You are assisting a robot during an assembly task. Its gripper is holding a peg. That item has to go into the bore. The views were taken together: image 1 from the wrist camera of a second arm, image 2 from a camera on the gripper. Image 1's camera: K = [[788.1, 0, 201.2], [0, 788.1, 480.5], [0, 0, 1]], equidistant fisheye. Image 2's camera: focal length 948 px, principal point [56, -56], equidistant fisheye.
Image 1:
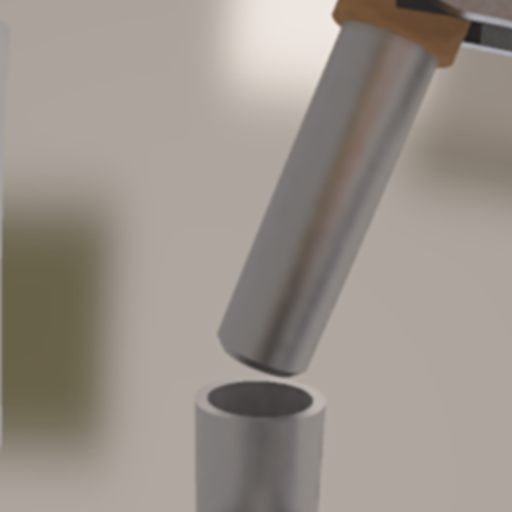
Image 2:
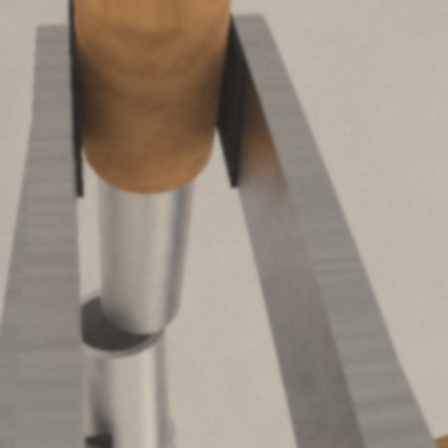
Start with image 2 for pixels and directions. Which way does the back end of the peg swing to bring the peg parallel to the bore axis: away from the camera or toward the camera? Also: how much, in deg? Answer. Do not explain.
Away, 20.5 deg

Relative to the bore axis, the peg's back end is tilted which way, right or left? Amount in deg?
Right, 2.1 deg

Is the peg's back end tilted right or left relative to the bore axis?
Right

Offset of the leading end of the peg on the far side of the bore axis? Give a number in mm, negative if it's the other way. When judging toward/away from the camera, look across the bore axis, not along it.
0.5

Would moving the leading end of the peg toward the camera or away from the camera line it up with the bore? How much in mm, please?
Toward, 0.5 mm
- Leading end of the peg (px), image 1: [258, 360]
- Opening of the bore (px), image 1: [260, 397]
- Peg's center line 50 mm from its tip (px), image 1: [384, 56]
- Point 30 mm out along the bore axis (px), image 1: [264, 196]
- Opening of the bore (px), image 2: [114, 321]
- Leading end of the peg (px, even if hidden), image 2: [140, 302]
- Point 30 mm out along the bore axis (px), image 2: [105, 198]
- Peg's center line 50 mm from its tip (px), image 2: [147, 150]
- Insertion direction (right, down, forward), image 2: [0.09, 0.93, 0.37]
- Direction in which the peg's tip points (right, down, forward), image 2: [0.05, 0.74, 0.67]
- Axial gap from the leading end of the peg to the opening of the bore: 4.2 mm
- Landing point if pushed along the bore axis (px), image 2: [141, 317]
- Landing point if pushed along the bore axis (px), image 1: [257, 386]
